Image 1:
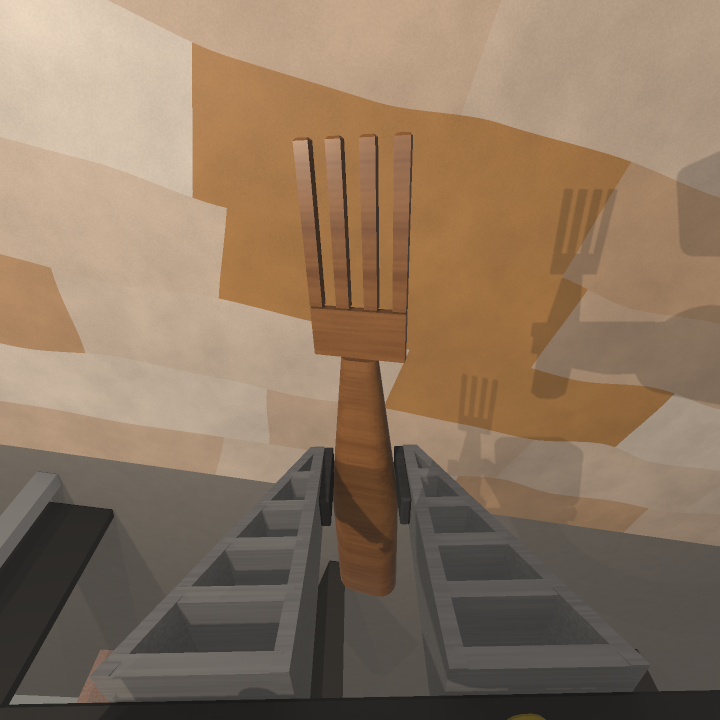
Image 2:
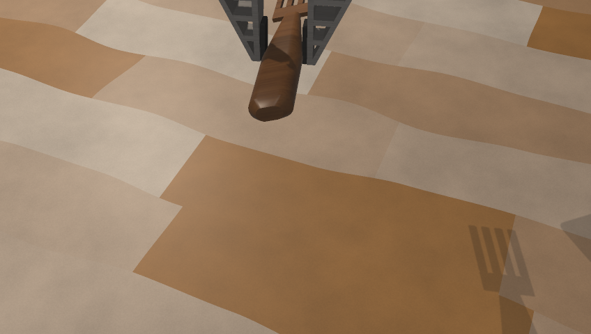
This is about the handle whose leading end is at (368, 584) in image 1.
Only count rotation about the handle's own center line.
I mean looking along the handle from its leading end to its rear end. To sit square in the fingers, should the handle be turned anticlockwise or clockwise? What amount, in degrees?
clockwise, 16°
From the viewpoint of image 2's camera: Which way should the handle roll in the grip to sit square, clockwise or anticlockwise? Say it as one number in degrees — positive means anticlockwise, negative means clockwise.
-16
